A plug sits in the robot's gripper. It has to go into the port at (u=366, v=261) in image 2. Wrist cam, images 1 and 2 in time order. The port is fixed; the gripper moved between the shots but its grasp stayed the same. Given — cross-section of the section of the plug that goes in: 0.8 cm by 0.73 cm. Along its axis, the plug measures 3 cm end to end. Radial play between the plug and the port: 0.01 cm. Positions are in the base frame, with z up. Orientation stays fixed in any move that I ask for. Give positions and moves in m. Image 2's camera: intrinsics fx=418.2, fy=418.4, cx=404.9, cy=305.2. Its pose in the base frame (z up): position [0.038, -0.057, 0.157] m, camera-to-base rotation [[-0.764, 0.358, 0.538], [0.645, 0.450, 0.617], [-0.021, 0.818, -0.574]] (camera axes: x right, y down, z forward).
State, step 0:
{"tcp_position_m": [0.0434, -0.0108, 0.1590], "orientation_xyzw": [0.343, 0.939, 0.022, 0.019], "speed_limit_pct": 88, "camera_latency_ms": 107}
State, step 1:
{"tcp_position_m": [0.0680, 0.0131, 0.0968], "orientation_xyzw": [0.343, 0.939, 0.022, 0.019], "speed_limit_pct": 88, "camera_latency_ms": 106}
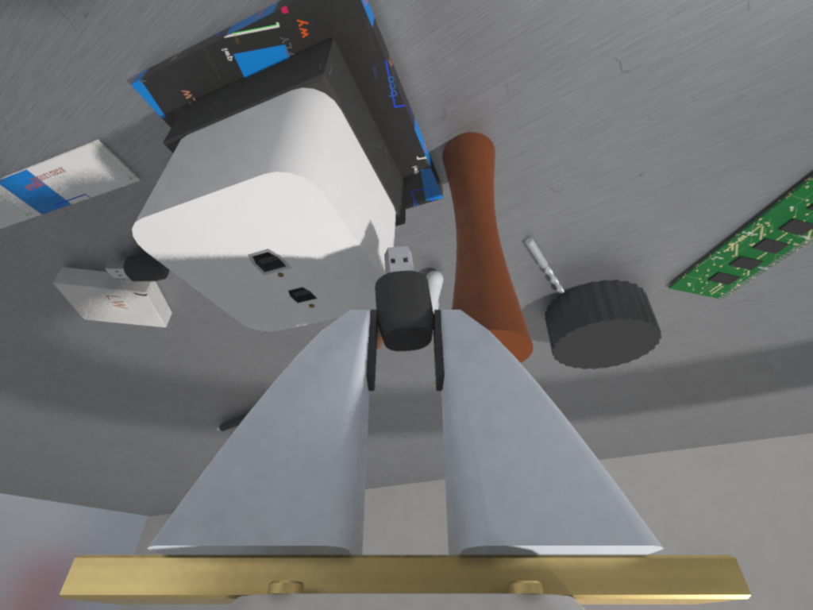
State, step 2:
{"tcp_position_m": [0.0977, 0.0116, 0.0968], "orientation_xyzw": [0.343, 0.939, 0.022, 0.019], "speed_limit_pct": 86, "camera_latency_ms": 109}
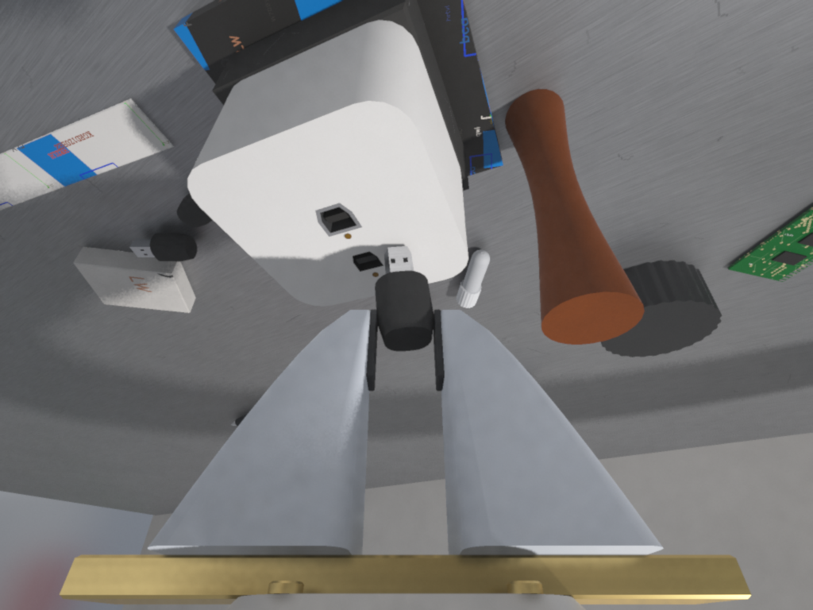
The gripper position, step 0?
[0.0434, -0.0108, 0.1590]
